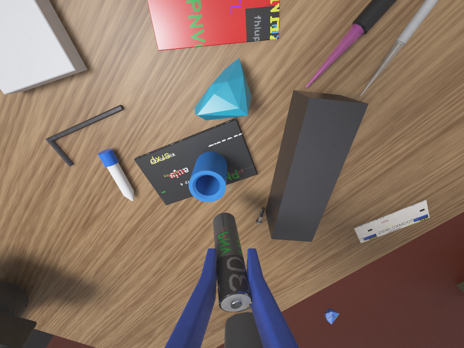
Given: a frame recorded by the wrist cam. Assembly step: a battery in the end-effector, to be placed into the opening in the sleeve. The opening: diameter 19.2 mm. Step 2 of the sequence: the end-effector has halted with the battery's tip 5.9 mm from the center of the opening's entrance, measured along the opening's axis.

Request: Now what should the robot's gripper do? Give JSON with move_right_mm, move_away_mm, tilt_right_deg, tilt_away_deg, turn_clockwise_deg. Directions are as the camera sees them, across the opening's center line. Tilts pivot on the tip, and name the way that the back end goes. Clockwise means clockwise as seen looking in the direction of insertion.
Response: {"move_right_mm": -16.1, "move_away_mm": -27.5, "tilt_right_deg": -8, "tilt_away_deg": 1, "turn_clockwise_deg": 0}
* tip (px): (224, 221)
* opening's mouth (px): (207, 187)
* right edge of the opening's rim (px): (219, 188)
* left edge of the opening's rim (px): (195, 185)
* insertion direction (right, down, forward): [0.00, -0.49, 0.87]
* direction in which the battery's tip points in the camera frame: [-0.13, -0.48, 0.87]
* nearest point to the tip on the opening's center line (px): (206, 191)
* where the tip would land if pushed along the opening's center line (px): (224, 216)
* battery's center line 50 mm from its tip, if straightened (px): (221, 278)
